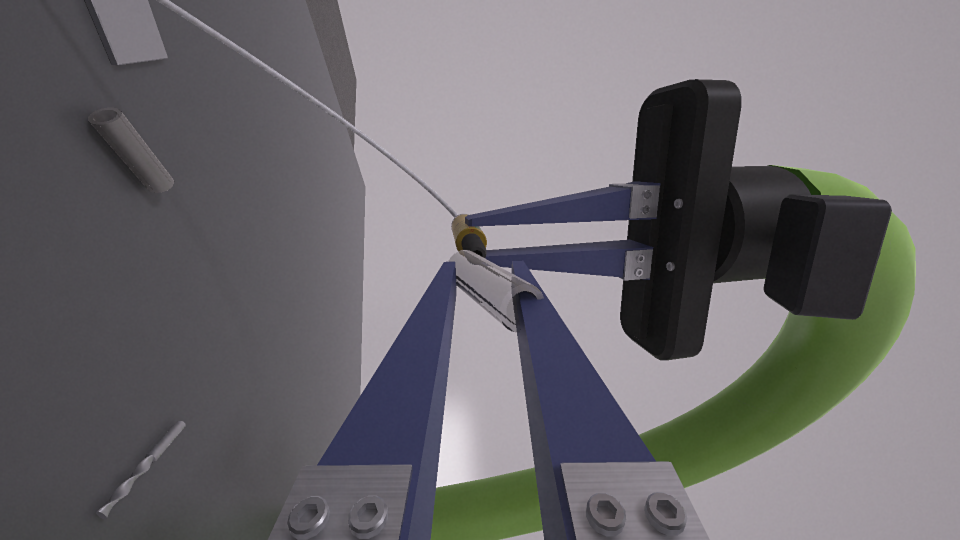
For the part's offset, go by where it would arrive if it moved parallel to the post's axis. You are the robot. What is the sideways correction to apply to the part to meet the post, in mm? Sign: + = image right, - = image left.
+6.7 mm
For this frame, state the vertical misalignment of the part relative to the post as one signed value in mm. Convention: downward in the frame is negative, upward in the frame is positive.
-1.6 mm
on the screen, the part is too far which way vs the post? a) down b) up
a
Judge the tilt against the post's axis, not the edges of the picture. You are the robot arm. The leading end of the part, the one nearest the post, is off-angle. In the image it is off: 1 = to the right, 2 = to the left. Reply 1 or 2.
2
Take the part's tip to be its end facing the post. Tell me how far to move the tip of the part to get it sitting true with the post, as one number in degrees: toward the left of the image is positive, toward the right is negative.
-16°
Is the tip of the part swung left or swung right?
It's swung left.
